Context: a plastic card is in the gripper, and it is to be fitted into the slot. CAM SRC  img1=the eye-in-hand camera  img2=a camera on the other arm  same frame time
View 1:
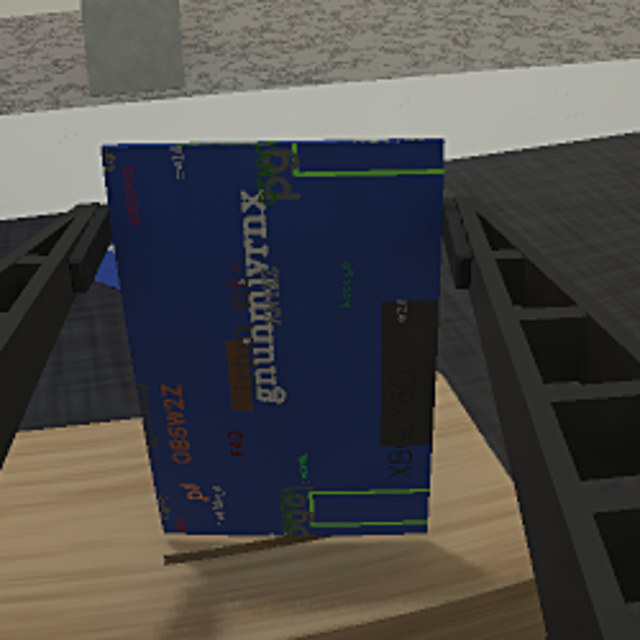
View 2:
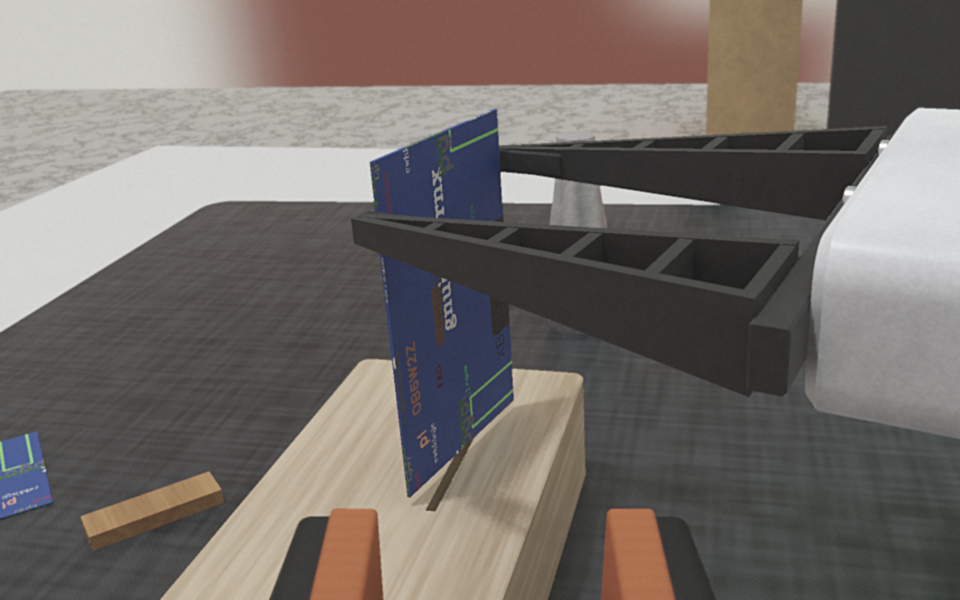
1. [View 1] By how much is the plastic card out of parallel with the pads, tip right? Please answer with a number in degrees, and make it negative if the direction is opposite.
0
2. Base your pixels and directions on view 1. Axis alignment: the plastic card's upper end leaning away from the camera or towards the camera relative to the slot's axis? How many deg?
0 degrees
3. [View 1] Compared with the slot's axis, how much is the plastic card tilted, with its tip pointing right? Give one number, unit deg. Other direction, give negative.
0
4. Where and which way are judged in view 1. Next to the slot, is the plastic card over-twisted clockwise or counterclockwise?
clockwise
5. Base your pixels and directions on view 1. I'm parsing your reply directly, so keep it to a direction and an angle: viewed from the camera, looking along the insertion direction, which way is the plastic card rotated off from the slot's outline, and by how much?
clockwise 15°
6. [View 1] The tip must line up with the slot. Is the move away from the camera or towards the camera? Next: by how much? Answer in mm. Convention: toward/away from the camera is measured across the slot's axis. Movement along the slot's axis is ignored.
away, 1.5 mm
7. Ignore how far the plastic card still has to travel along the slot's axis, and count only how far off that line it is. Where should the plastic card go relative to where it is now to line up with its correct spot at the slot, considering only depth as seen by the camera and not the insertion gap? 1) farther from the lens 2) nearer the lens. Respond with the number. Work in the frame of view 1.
1
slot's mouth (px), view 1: [298, 537]
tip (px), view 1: [294, 535]
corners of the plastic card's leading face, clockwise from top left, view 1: [171, 531], [419, 531], [420, 534], [170, 534]
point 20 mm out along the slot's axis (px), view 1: [293, 469]
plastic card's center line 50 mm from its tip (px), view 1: [281, 337]
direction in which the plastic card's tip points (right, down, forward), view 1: [0.02, 0.94, 0.34]
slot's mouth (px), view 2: [462, 450]
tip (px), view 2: [465, 445]
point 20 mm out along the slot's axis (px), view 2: [456, 385]
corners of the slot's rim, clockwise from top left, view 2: [484, 400], [492, 401], [435, 511], [424, 509]
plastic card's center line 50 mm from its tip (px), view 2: [450, 274]
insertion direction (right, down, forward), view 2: [0.06, 0.92, 0.39]
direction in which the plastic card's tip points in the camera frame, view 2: [0.06, 0.92, 0.39]
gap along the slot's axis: 2.4 mm
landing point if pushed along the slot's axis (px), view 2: [465, 452]
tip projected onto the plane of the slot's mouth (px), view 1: [294, 543]
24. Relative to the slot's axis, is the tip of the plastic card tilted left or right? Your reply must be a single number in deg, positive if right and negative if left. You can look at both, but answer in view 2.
0
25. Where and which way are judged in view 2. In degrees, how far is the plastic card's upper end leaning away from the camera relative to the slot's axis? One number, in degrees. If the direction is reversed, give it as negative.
0
